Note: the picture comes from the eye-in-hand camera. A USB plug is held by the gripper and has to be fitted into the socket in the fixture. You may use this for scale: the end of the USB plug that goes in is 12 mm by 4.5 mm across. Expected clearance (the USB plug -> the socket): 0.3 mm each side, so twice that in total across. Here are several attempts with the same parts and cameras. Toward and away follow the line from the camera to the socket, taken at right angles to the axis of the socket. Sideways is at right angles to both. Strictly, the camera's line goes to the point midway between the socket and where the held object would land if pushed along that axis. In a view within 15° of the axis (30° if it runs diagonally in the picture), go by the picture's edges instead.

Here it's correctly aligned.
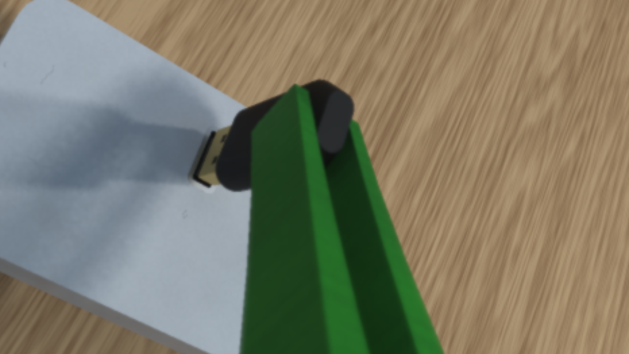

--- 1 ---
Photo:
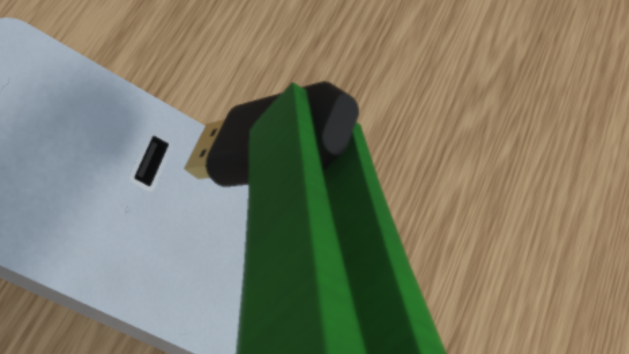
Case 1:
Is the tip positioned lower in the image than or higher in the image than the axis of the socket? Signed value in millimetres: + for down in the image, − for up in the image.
2
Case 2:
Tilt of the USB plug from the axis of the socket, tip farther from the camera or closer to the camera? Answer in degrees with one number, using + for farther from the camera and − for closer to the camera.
-4
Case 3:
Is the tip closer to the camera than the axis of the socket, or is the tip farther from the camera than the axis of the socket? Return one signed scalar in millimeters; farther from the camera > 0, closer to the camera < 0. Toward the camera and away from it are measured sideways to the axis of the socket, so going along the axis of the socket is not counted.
0
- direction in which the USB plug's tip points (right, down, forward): [-0.55, 0.17, 0.82]

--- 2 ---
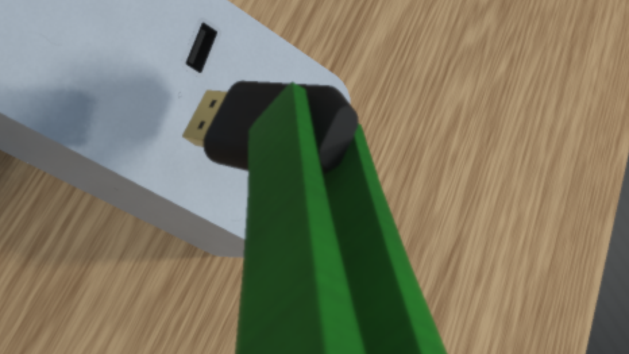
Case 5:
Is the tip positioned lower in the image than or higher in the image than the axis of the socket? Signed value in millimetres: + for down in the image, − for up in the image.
15
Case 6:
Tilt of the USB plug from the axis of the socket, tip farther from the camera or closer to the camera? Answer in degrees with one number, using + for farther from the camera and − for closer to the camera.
4
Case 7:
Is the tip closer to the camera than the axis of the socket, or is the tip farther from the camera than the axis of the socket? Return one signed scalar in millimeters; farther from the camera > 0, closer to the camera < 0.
-15
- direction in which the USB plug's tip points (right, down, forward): [-0.55, -0.04, 0.84]

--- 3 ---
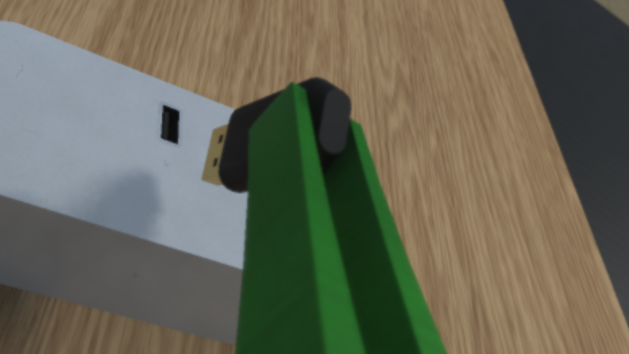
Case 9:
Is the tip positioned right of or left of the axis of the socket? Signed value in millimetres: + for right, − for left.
13
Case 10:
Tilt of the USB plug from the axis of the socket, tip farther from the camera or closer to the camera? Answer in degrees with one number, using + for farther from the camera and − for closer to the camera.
27
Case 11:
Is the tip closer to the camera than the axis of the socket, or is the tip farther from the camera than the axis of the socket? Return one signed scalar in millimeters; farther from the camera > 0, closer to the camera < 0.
-22
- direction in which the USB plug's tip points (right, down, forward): [-0.46, 0.21, 0.86]

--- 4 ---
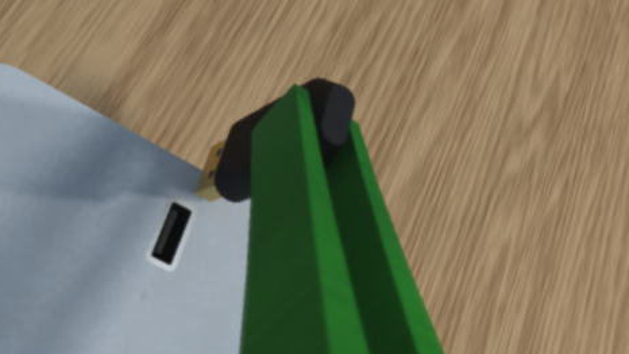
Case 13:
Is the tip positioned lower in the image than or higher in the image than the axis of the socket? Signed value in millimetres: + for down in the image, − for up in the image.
-10
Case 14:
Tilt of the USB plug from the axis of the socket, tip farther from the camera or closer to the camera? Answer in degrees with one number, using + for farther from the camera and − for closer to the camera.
-3
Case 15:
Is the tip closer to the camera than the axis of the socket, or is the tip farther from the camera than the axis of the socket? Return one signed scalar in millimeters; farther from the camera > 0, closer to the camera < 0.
12
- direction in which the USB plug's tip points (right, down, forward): [-0.49, 0.31, 0.81]

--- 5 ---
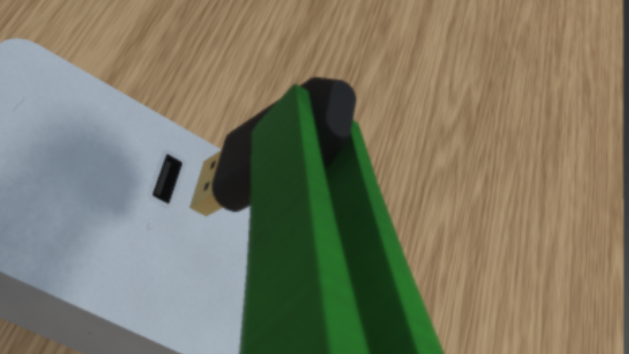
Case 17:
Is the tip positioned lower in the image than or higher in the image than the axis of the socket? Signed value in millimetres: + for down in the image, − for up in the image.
6
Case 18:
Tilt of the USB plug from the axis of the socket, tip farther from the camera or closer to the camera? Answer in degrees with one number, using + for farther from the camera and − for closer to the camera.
0
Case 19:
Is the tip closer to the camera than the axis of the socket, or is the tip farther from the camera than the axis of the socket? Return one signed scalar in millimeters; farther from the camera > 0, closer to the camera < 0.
-9
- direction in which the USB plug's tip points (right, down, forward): [-0.54, 0.40, 0.74]

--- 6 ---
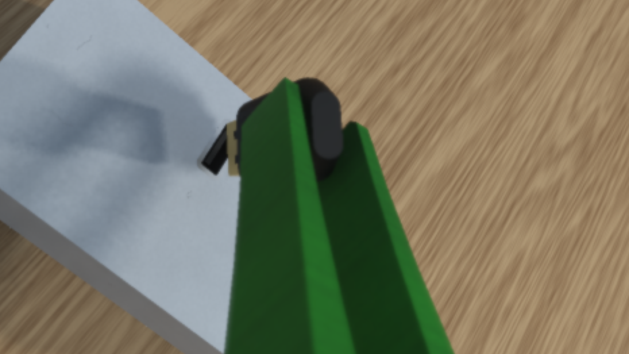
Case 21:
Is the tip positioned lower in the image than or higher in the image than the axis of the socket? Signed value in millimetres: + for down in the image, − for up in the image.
1
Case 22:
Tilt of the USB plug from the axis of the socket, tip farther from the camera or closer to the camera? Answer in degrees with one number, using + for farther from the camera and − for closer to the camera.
9
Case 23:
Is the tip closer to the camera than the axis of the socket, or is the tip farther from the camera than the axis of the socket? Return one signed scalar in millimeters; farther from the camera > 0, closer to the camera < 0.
-1
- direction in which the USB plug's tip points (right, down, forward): [-0.32, 0.16, 0.93]

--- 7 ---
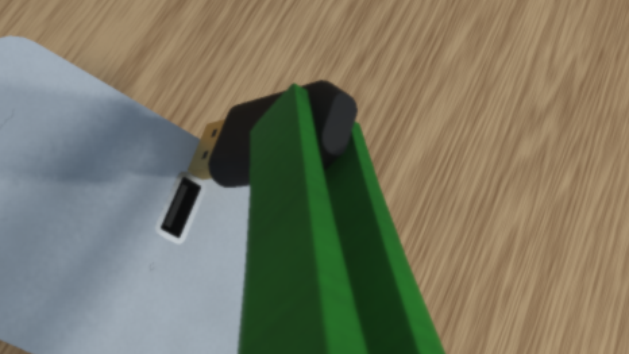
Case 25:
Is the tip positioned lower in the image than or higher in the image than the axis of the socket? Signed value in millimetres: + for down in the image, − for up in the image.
-10
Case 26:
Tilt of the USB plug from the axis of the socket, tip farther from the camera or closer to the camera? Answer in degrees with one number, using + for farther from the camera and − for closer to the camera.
-4
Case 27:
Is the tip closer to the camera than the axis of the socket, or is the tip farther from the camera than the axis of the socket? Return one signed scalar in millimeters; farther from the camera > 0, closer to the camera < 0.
9
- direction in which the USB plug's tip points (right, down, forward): [-0.53, 0.17, 0.83]
